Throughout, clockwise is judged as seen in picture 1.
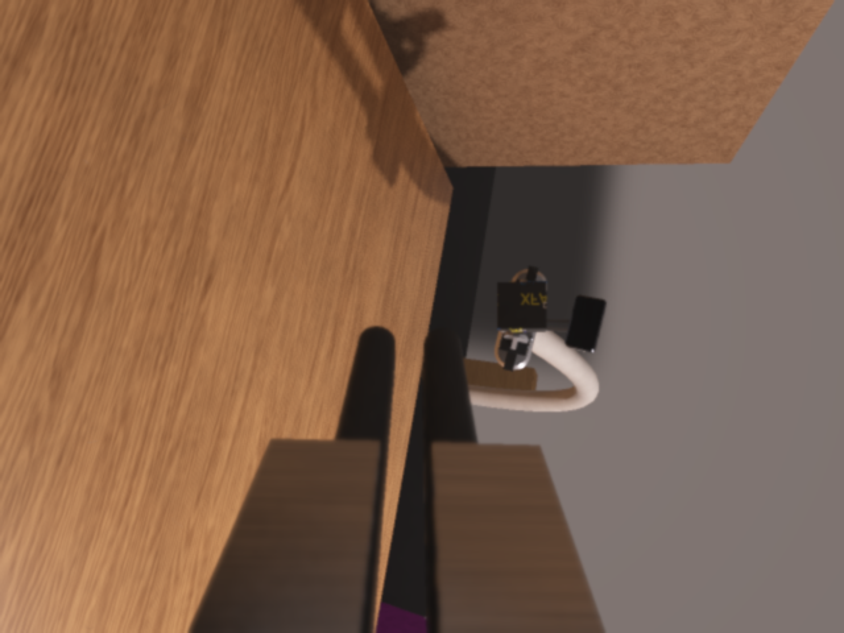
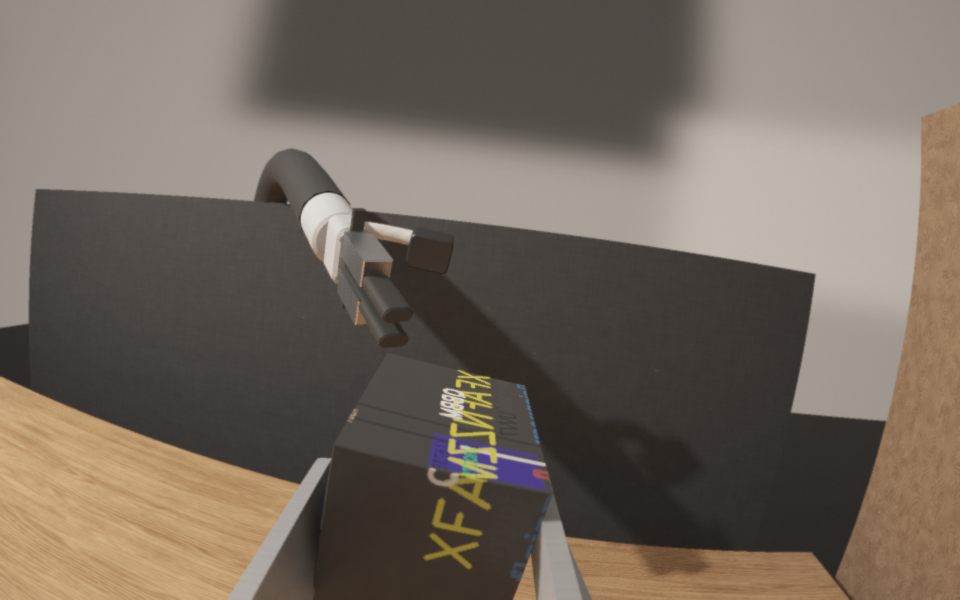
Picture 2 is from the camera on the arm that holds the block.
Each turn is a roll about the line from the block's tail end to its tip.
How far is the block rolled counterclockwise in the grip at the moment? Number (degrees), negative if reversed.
14
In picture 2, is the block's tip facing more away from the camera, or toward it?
Away
